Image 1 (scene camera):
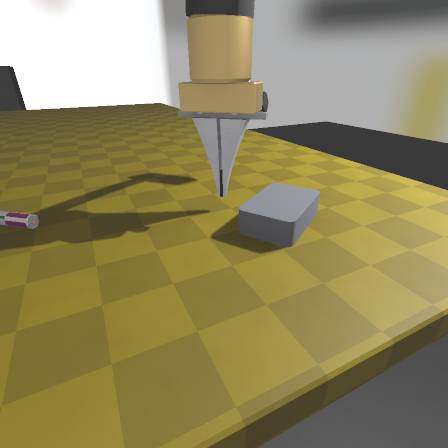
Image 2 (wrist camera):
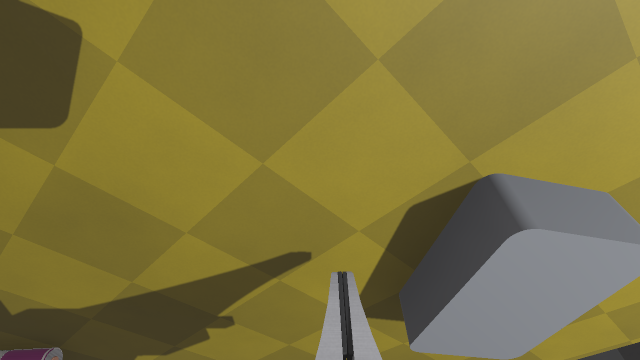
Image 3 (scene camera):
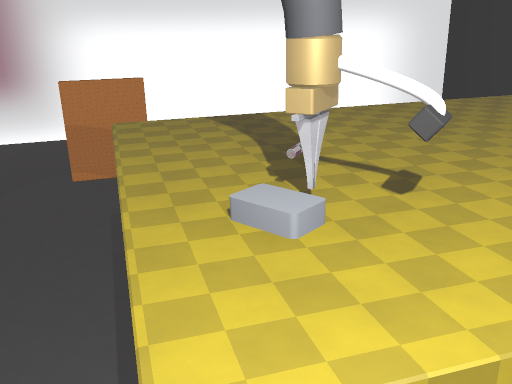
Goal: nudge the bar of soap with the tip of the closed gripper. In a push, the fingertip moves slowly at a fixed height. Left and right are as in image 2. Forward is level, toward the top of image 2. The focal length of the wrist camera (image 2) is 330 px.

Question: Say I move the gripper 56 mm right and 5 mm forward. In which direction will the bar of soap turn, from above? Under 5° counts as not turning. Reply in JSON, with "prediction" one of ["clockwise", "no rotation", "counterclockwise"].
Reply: {"prediction": "clockwise"}

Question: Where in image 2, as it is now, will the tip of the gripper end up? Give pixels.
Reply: [492, 266]

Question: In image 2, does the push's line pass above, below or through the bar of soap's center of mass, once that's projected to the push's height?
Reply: Above it
